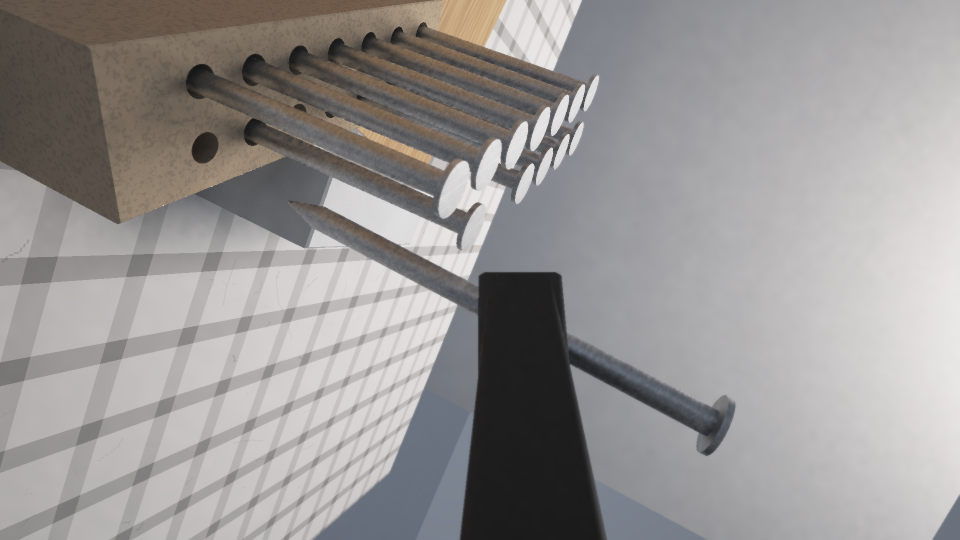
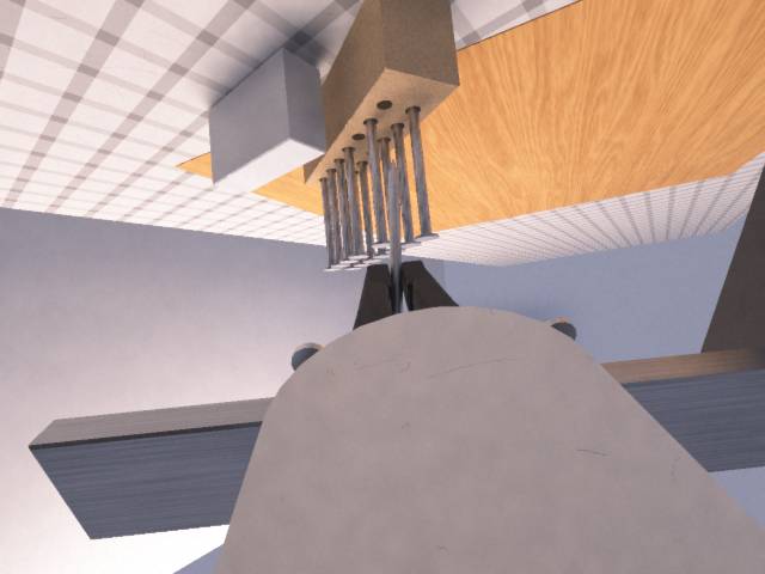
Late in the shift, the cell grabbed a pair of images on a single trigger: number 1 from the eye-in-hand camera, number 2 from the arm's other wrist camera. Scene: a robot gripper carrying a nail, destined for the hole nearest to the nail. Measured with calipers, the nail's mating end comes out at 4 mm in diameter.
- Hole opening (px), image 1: (205, 148)
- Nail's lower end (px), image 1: (289, 201)
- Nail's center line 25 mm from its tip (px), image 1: (417, 269)
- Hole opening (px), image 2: (384, 105)
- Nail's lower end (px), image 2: (393, 159)
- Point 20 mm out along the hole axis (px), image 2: (390, 158)
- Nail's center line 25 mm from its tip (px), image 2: (395, 230)
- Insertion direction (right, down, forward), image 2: [-0.10, -0.99, 0.07]
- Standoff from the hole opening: 21.5 mm
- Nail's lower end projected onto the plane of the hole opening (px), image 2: (386, 100)
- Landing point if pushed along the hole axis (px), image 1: (191, 155)
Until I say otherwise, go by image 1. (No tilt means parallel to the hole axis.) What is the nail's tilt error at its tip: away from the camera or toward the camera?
The tip is off by 3.6° toward the camera.
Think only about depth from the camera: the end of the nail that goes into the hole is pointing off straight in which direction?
Toward the camera
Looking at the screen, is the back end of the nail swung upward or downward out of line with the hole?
downward
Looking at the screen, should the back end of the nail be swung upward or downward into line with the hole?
upward
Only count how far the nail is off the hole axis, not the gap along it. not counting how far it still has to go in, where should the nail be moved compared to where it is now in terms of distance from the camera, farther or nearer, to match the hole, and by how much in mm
farther, 2.0 mm
